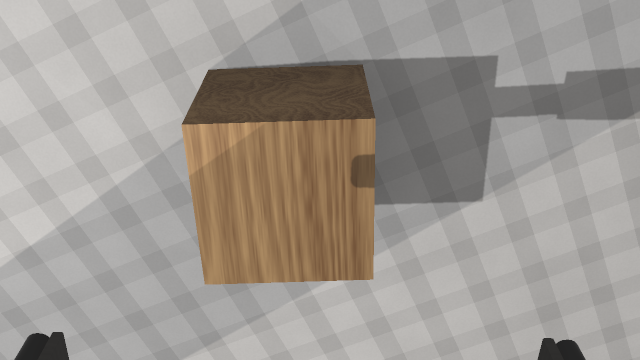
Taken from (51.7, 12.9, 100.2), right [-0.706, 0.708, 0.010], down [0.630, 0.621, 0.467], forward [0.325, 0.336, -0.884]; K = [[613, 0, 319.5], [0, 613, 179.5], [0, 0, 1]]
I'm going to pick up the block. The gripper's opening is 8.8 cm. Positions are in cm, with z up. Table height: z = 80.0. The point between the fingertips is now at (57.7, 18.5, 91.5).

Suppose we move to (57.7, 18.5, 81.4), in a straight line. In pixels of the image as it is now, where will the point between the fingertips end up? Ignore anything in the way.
(308, 136)

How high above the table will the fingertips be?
1.4 cm

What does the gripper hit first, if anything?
Nothing
